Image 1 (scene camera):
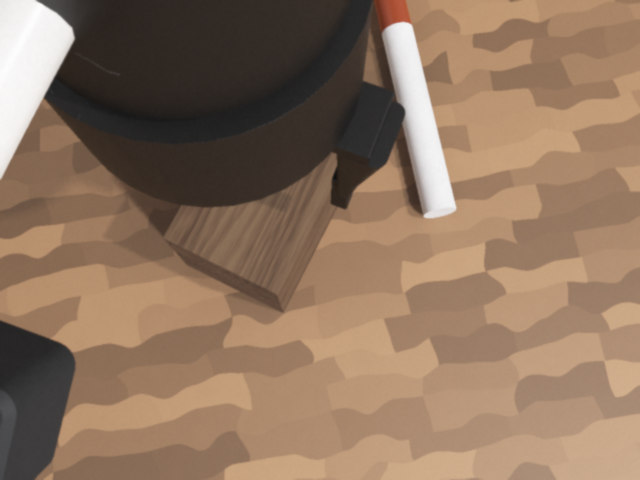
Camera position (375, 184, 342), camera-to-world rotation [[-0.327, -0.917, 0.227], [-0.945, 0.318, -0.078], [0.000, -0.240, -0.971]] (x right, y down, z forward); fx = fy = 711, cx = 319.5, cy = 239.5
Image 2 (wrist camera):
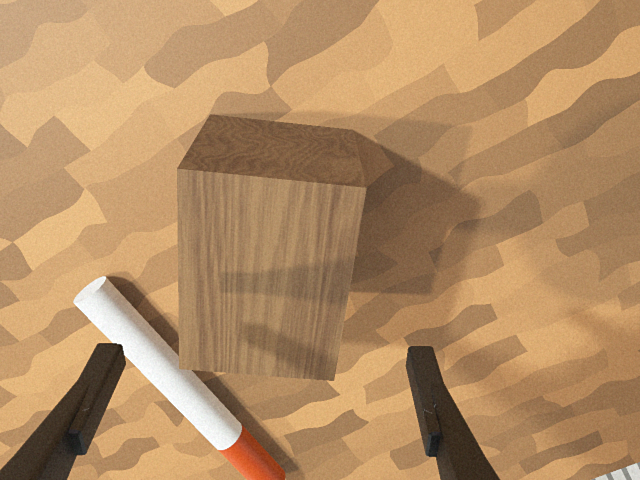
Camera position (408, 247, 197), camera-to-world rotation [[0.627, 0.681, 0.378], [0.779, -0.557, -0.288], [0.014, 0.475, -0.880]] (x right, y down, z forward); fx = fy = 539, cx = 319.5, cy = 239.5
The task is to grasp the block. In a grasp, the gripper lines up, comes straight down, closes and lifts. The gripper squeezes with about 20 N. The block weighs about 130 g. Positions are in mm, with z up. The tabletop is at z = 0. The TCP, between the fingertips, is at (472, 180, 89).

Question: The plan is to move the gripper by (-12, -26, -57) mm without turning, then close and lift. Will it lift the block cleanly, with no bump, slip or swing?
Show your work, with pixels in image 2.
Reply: Open fingertips: (98, 262) and (302, 264)
Their height above the table: 32 mm
Way in: a finger hits the block at (304, 310).
Answer: No

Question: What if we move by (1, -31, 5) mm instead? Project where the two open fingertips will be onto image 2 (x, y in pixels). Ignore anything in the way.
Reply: (43, 426) and (315, 428)

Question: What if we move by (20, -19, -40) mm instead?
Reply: (168, 339) and (377, 341)

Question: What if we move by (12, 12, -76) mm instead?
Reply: (230, 224) and (418, 227)

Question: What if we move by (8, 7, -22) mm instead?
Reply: (186, 309) and (431, 312)

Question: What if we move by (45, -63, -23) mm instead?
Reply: (120, 474) and (322, 475)

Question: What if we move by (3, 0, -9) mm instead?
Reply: (143, 337) and (406, 340)
